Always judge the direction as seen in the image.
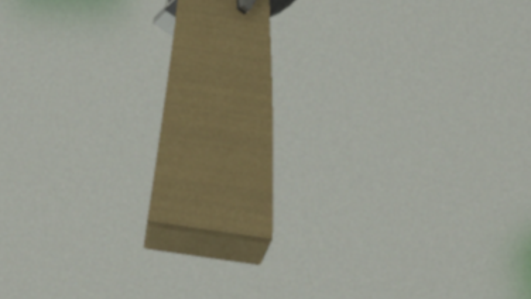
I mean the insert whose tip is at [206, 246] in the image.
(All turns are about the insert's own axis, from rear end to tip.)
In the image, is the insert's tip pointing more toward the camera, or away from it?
toward
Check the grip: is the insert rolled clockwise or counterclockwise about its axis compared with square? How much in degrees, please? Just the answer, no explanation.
counterclockwise, 32°
